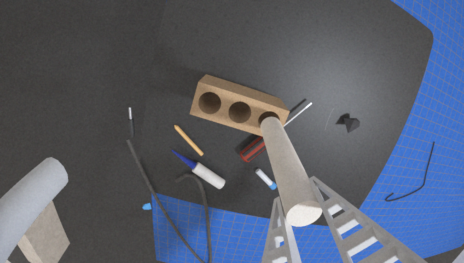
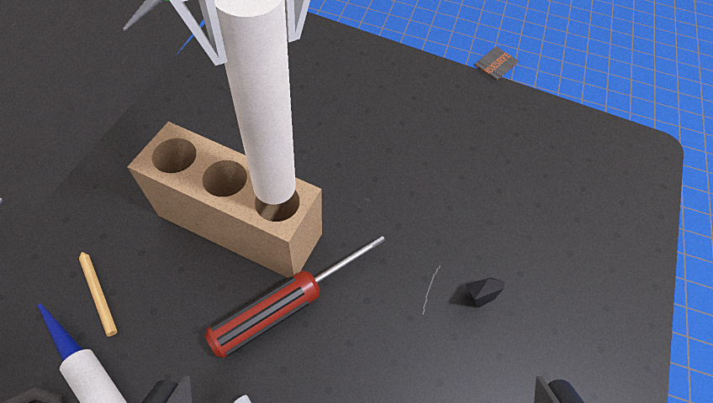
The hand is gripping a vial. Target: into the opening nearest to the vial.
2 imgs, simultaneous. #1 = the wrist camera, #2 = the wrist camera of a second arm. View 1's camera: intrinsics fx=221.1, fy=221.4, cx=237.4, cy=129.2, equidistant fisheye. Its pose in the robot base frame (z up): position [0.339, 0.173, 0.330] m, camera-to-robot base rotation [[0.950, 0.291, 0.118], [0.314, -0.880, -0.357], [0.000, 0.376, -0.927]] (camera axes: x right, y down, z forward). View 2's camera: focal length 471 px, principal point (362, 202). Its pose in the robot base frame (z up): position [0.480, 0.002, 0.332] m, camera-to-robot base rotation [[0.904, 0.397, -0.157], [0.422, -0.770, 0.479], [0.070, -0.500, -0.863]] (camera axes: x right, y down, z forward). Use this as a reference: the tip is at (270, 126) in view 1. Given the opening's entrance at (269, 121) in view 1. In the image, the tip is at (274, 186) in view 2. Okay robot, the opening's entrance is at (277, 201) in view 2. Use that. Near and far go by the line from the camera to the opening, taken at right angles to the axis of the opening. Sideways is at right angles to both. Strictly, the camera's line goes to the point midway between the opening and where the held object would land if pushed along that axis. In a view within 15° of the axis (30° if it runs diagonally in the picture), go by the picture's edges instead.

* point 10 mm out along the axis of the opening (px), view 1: (270, 125)
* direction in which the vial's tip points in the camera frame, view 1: [-0.04, -0.43, 0.90]
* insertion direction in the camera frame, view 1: [0.00, -0.38, 0.93]
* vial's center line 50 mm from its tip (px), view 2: (266, 130)
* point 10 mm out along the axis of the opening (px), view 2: (275, 192)
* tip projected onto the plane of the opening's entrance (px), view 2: (277, 200)
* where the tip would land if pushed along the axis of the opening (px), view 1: (268, 121)
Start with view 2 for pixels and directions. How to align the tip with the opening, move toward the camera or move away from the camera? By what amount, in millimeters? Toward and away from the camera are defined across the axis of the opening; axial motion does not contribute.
toward, 0.7 mm
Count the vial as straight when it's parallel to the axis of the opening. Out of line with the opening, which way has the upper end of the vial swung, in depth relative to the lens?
Toward the lens
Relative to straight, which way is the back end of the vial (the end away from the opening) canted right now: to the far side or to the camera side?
Camera side
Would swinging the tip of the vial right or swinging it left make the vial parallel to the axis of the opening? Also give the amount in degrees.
right, 1 degree
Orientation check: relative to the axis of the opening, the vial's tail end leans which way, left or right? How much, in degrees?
right, 1 degree
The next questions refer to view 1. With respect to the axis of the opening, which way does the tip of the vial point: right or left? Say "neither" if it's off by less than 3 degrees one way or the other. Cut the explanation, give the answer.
neither
